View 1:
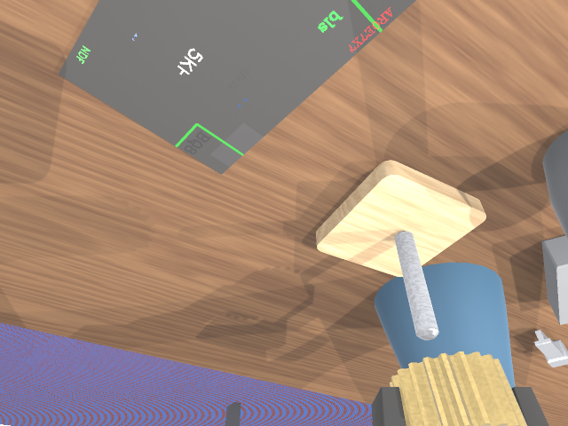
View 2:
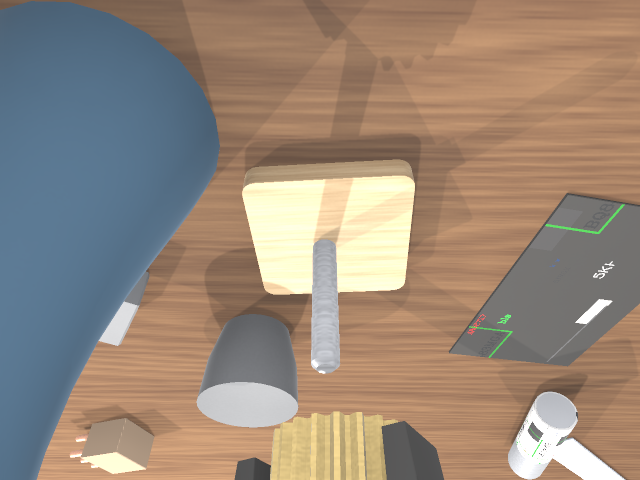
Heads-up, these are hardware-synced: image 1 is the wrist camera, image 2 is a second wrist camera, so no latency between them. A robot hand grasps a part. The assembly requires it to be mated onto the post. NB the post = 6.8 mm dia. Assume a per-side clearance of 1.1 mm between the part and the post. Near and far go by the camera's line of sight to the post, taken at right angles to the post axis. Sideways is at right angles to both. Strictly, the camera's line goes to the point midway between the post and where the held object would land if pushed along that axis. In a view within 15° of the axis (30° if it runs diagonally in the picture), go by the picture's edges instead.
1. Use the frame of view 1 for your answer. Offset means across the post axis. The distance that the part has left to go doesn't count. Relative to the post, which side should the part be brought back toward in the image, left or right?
Left
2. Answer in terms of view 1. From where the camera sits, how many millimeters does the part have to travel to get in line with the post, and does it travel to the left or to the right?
2 mm, to the left
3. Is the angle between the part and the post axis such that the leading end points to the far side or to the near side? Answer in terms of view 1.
far side
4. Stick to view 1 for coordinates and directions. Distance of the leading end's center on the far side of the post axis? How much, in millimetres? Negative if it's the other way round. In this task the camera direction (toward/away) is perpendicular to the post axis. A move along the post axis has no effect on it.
-5
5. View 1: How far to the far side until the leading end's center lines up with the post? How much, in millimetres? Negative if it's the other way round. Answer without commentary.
5
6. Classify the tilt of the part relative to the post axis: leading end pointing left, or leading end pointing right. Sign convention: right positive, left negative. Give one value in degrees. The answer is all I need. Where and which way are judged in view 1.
-4
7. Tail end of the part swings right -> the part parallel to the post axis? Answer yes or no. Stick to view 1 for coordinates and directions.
no
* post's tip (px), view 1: (428, 337)
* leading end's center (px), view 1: (444, 376)
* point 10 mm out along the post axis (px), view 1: (436, 370)
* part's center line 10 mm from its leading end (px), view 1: (456, 414)
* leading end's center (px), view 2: (341, 436)
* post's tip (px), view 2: (325, 368)
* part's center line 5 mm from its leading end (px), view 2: (341, 461)
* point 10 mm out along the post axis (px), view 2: (326, 411)
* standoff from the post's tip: 14 mm
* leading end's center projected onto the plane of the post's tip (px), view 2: (339, 378)
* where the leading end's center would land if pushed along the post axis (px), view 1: (432, 329)
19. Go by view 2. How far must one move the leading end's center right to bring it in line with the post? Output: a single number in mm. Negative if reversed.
-3
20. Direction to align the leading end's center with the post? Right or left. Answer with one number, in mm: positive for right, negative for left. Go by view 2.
-3
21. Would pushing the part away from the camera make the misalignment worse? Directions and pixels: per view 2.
Yes
